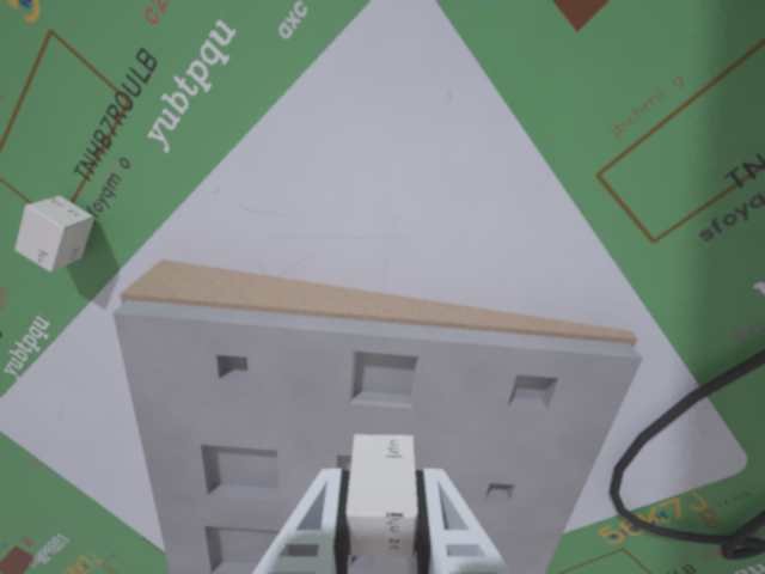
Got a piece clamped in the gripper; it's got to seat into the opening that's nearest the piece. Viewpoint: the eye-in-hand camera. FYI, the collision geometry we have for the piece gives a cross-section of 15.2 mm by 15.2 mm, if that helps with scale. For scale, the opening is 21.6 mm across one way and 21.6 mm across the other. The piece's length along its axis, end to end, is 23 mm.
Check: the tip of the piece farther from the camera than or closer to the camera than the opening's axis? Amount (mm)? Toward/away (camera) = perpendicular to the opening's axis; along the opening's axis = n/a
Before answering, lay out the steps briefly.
Leading end at (383, 454), opening at (384, 380)
Gap along the axis ≈ 38.8 mm
Pushed straight in, it lands at (384, 366)
Its miss has a component of 14.6 px closer to the camera
Scale that way ≈ 2.25 px/mm
Offset = 14.6 / 2.25 = 6.5 mm
So: 6.5 mm closer
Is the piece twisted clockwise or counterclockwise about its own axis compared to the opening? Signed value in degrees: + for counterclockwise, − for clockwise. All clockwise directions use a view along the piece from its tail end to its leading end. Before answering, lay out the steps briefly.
Across its leading end, its midline runs from (357, 453) to (409, 454)
Matched to the opening, that would run from (357, 452) to (409, 456)
So it's rolled about 5° counterclockwise
So: +5
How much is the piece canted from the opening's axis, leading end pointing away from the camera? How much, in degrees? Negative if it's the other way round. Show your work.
If it were straight, the piece would be seen about 48° from end-on
It's seen about 48° from end-on
Its tail end leans 48 - 48 = 0°
So: 0
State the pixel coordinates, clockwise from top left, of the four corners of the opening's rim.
(356, 353), (418, 358), (410, 406), (352, 401)
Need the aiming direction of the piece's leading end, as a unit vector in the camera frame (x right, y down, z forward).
[0.02, -0.45, 0.89]
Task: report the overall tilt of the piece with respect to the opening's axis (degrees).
1
